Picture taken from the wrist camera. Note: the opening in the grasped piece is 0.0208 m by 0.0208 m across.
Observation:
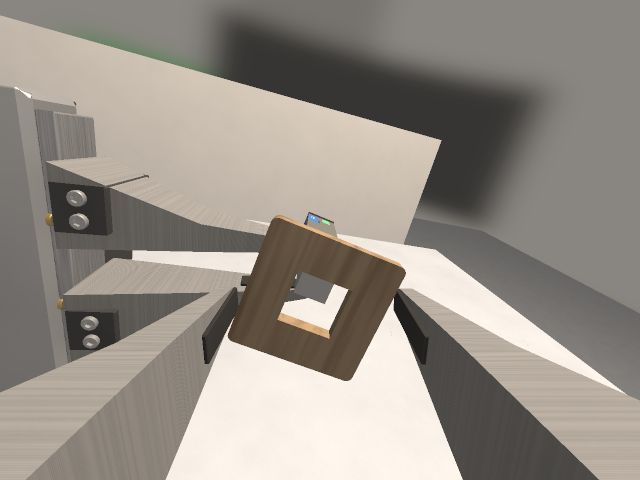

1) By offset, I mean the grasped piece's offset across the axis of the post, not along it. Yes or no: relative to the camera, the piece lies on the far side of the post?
Yes
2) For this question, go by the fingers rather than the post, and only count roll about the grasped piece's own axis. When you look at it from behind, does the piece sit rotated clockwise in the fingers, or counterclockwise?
clockwise
